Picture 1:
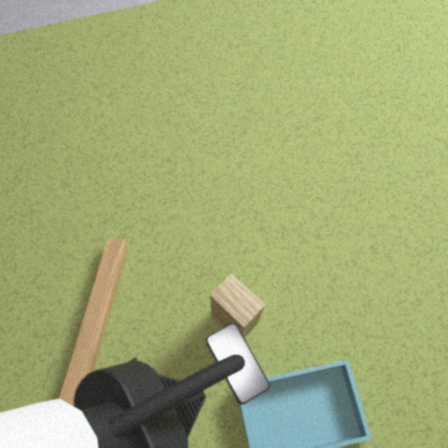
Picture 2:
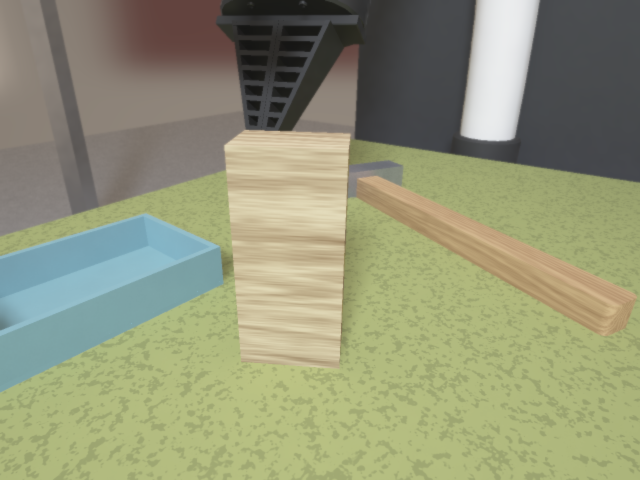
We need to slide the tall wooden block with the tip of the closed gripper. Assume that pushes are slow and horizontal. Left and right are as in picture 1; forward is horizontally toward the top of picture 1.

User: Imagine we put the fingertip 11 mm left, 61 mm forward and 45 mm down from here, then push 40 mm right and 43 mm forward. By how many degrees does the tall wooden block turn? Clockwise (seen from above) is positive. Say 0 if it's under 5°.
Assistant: 47
